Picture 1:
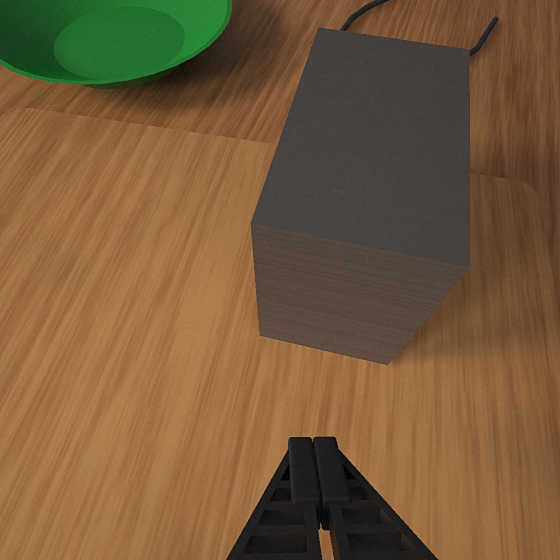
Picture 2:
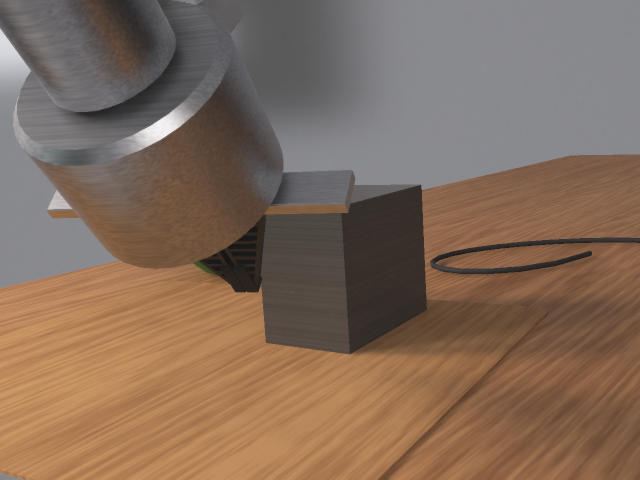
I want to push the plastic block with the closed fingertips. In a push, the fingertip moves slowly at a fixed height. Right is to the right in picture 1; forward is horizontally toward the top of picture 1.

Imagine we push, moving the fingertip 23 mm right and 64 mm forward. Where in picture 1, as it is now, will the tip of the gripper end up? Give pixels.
[371, 244]

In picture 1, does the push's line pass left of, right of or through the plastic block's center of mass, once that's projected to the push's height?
Right of it

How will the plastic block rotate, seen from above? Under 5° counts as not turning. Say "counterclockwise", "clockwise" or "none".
counterclockwise
